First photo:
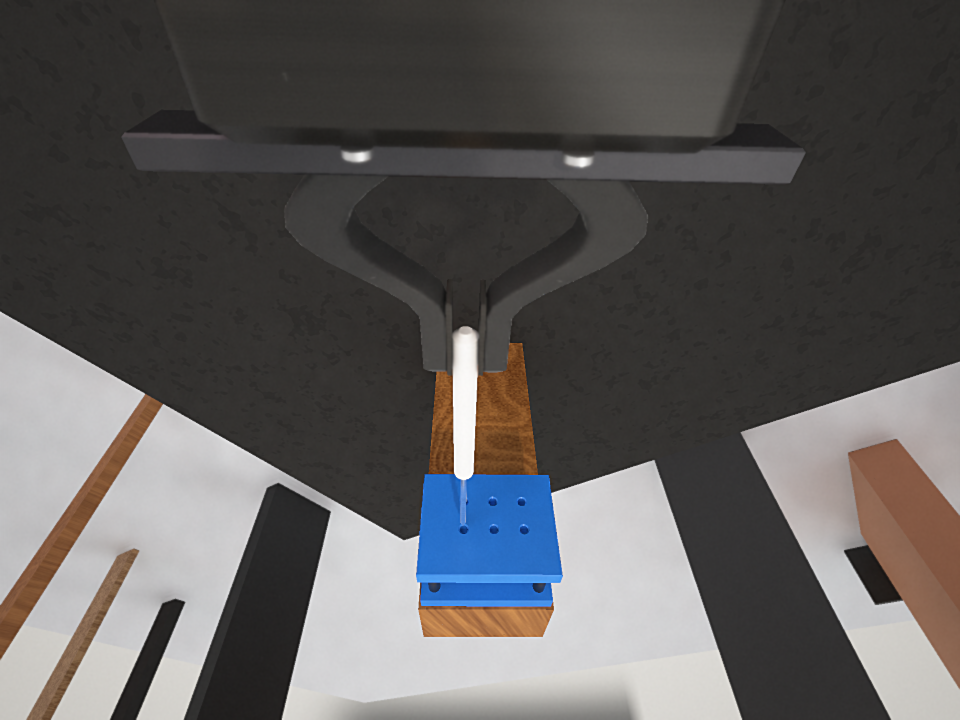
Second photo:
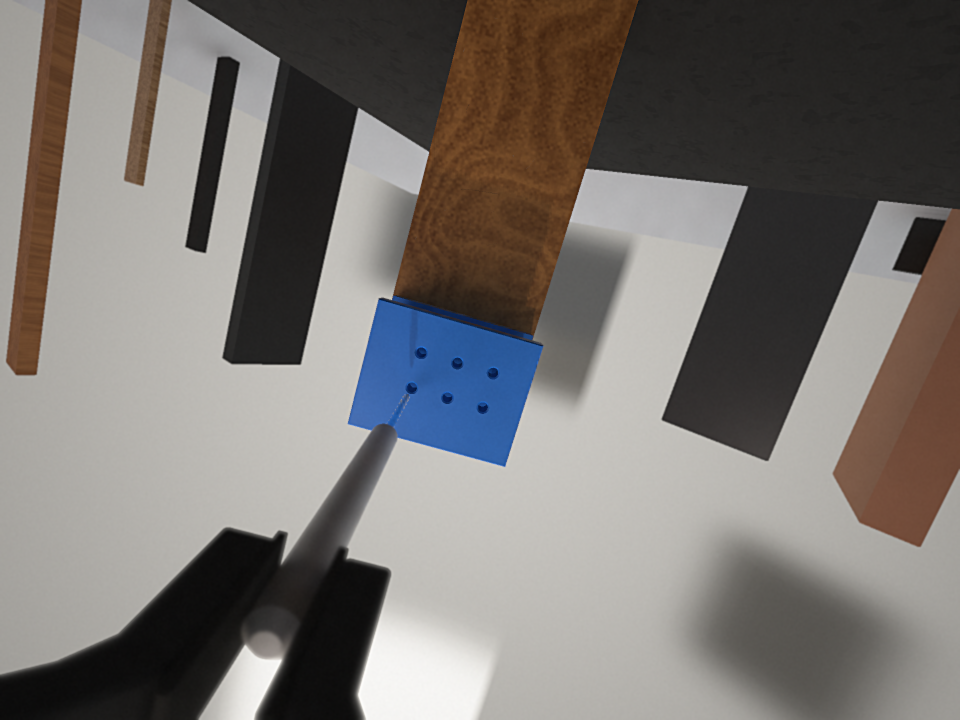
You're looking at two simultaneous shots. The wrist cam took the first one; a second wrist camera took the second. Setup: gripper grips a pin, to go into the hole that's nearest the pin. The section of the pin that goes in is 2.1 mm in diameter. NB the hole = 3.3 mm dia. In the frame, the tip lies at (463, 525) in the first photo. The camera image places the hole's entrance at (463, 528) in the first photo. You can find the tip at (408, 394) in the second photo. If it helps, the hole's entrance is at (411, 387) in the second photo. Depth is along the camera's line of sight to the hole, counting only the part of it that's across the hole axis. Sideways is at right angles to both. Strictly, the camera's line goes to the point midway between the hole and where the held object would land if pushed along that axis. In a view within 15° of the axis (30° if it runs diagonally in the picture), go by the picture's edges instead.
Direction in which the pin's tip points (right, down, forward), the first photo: [-0.02, 0.71, 0.70]
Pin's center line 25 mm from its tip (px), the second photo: (394, 418)
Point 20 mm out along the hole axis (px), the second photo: (402, 404)
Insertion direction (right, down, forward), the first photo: [-0.02, 0.72, 0.70]
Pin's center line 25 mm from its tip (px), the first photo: (463, 493)
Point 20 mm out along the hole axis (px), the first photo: (463, 504)
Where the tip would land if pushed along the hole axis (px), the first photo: (462, 531)

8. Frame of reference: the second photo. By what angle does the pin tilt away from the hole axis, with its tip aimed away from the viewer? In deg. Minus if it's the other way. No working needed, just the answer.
0

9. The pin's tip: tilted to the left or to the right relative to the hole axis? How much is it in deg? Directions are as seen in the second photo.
0°
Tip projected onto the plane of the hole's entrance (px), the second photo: (410, 390)

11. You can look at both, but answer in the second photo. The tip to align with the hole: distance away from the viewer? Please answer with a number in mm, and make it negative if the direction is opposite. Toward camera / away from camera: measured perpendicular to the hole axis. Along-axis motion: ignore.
-1
